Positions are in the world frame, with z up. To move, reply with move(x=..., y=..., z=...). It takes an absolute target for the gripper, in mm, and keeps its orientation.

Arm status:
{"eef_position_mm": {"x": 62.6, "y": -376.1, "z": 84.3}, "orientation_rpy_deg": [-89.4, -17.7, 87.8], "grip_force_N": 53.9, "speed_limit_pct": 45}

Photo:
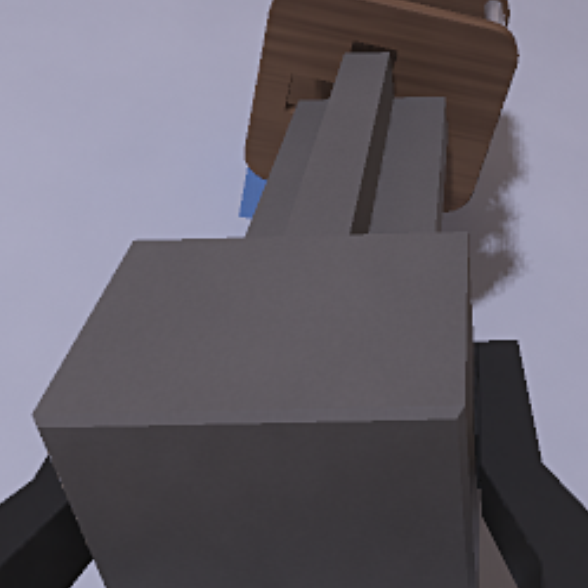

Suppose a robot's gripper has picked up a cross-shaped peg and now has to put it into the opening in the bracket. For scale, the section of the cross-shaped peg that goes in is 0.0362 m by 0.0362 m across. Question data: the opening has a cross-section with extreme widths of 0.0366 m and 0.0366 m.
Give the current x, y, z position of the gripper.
{"x": 62.6, "y": -376.1, "z": 84.3}

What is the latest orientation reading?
[-89.4, -17.7, 87.8]
